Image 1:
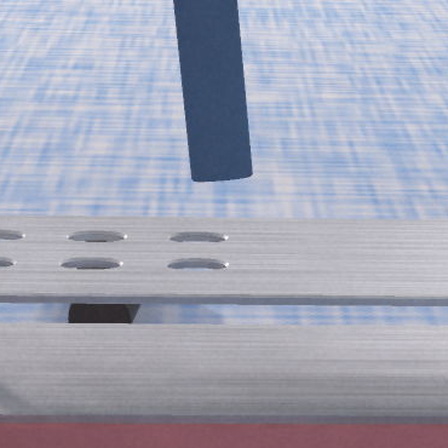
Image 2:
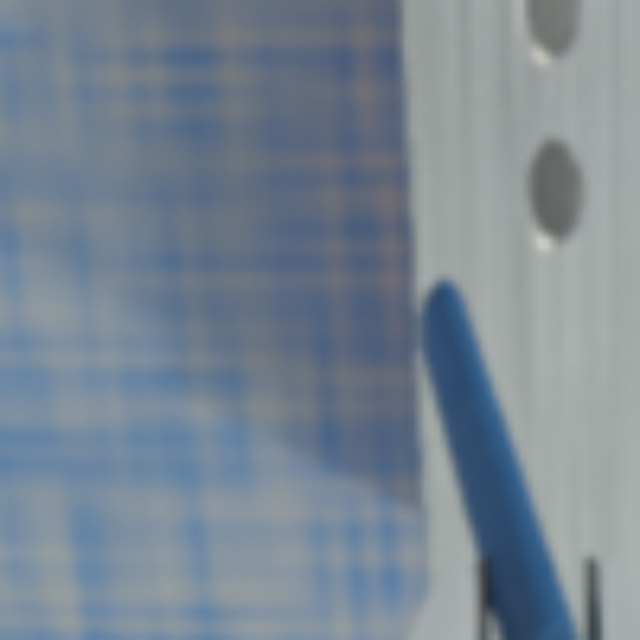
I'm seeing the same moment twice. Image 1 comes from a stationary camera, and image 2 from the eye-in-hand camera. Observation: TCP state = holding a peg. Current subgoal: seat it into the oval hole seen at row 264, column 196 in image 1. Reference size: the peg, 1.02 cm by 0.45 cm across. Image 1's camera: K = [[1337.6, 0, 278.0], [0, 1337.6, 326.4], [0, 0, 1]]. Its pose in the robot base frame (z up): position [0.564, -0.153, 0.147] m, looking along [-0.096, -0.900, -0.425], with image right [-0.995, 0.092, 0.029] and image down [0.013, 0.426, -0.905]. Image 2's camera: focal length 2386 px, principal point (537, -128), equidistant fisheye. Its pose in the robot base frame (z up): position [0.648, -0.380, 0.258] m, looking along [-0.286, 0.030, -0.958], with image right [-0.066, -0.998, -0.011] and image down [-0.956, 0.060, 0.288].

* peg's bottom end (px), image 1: (222, 178)
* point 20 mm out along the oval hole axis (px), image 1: (197, 156)
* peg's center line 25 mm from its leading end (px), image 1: (207, 24)
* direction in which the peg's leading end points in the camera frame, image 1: [0.08, 0.96, 0.28]
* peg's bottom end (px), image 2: (444, 331)
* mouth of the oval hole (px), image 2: (553, 194)
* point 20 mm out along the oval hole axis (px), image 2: (552, 290)
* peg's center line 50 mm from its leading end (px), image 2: (526, 600)
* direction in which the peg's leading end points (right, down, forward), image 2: [-0.15, -0.18, 0.97]
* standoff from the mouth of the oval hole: 19.2 mm
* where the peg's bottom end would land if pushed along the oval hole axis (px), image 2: (454, 236)
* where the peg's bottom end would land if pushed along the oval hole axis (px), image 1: (221, 285)

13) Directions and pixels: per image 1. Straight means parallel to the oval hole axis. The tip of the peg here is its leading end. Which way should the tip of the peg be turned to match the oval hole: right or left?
Left

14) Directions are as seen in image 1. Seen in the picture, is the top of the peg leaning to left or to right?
left

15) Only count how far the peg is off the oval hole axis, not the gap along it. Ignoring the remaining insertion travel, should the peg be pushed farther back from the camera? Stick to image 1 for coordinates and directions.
Yes.

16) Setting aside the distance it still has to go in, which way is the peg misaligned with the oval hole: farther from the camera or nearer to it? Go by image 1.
Nearer

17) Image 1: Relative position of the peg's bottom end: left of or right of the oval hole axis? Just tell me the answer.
right

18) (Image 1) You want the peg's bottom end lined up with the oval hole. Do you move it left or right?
left

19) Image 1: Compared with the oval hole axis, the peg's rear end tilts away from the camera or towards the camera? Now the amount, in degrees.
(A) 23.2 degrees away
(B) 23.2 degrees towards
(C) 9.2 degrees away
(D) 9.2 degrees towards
C

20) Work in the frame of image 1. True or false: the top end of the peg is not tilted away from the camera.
False

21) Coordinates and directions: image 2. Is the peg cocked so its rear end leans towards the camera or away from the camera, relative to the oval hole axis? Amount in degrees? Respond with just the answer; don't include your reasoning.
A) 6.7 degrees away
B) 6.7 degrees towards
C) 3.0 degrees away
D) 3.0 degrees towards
B
